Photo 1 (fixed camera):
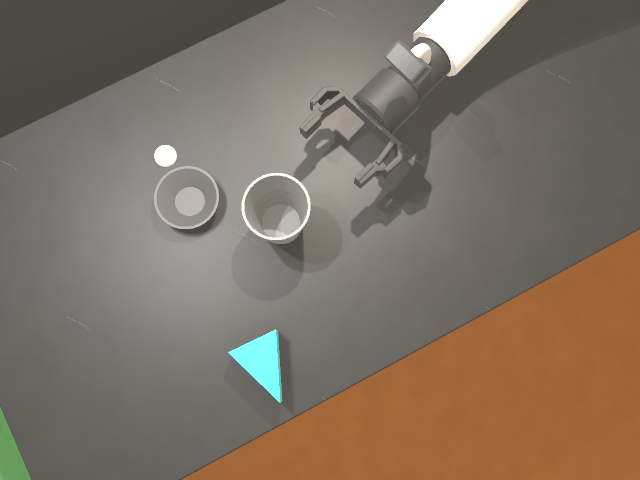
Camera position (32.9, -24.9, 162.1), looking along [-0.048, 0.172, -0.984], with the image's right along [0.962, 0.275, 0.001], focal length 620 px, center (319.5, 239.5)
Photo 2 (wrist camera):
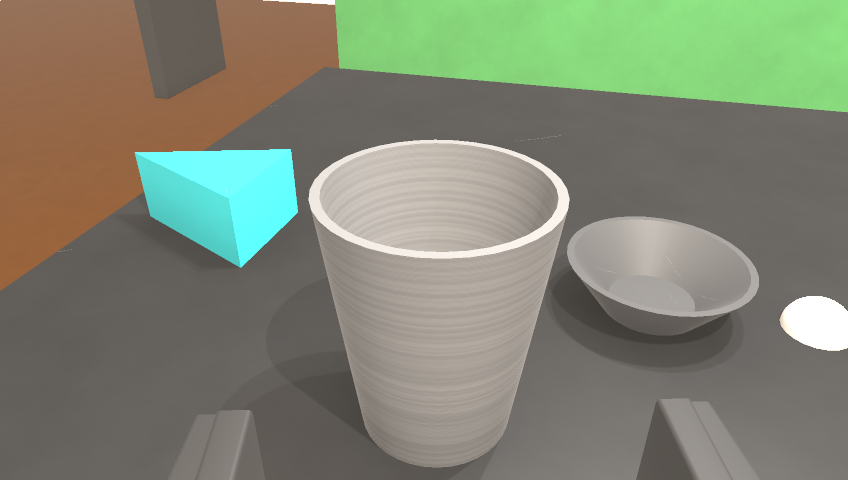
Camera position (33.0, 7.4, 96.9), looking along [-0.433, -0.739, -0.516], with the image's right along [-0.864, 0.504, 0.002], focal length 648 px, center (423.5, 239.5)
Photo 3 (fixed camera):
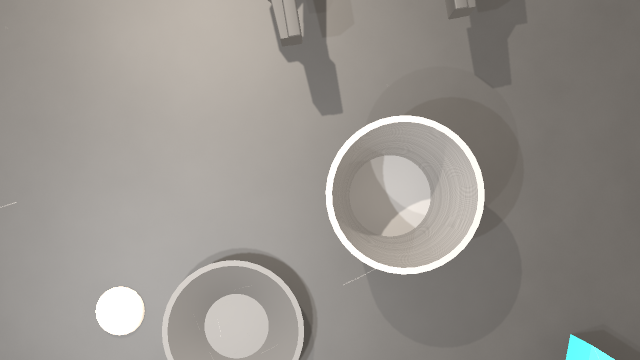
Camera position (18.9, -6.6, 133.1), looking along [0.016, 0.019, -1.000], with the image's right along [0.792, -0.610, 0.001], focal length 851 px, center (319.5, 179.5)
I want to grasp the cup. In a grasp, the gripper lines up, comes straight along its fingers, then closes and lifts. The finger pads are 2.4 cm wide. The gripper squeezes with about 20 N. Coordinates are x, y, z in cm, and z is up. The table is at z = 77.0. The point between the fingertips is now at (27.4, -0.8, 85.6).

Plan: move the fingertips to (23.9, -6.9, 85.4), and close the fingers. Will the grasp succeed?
No.

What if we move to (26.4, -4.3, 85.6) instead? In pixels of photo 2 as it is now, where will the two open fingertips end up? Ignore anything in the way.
(255, 346) and (573, 339)
